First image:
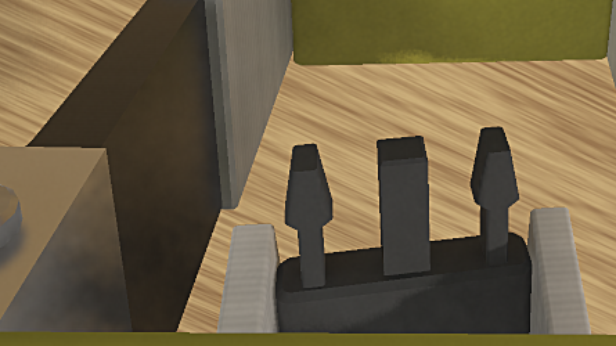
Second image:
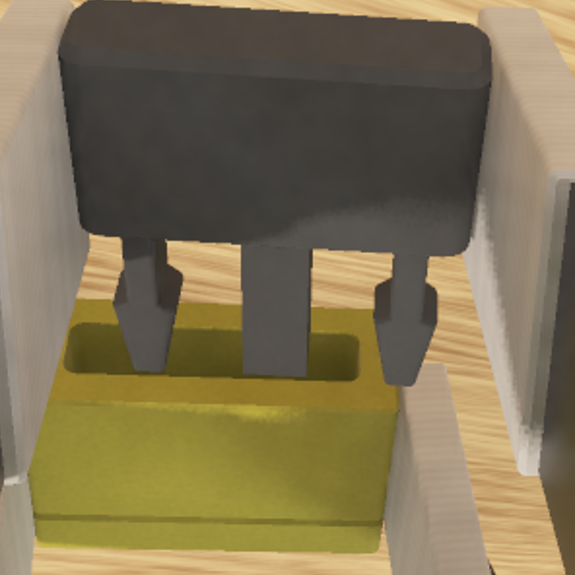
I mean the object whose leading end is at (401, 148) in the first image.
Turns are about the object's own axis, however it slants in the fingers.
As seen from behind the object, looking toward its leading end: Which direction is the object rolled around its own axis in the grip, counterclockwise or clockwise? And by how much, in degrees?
clockwise, 5°

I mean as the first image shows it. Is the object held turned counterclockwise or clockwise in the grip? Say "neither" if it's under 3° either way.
counterclockwise

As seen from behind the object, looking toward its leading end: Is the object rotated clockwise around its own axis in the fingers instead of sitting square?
yes
